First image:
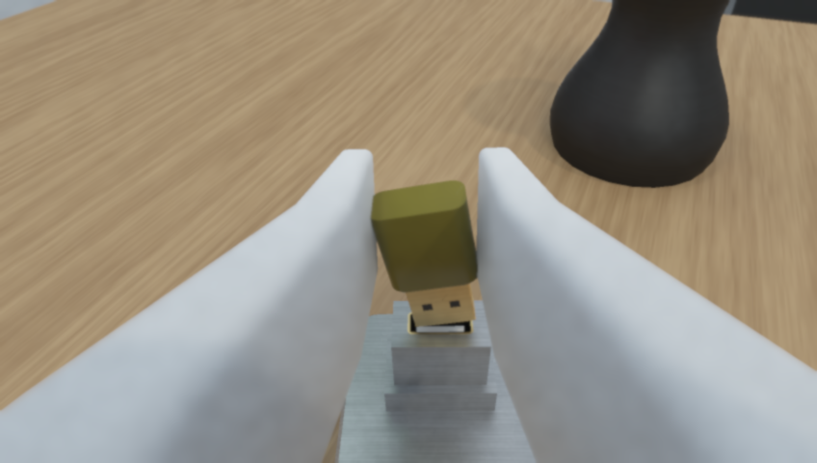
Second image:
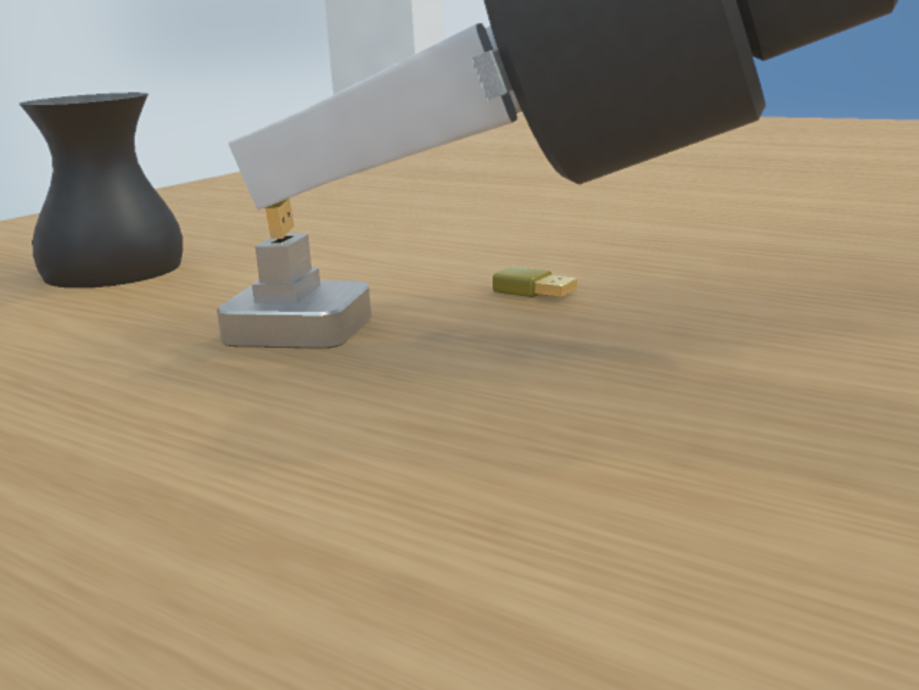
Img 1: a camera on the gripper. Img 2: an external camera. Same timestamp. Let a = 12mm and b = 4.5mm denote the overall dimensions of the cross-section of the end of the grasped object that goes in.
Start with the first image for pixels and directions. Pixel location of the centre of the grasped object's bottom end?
(445, 315)
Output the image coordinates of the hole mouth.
(440, 322)
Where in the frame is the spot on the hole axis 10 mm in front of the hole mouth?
(440, 289)
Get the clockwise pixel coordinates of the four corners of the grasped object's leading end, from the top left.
(416, 310), (474, 303), (476, 320), (416, 327)
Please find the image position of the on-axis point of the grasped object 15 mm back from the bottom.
(432, 263)
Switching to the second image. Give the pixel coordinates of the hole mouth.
(282, 239)
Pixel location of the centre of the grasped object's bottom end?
(282, 232)
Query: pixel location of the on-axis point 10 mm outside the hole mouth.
(279, 211)
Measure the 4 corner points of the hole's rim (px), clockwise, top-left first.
(268, 243), (282, 236), (295, 236), (281, 243)
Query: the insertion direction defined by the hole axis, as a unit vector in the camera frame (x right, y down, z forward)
[0.05, 0.95, 0.32]
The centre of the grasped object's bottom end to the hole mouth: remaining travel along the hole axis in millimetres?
2 mm
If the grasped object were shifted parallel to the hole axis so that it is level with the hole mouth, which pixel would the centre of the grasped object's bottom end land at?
(283, 239)
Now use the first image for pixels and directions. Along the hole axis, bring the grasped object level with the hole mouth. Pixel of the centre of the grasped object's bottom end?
(445, 323)
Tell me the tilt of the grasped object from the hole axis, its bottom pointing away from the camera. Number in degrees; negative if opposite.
+1
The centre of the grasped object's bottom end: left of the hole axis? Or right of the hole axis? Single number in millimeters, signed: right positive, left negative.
+1
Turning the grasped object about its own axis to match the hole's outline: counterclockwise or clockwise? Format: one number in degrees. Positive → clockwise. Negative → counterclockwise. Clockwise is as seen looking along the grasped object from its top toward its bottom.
0
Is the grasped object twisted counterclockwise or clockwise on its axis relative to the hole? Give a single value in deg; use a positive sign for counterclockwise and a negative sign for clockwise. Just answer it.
0
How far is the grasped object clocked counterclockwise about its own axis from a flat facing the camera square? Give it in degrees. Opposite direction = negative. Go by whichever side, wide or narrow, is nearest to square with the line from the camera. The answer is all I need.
-9
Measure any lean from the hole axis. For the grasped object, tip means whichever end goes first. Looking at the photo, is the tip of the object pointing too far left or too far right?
It's pointing too far right.
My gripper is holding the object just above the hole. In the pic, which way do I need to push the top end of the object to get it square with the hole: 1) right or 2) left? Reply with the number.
1
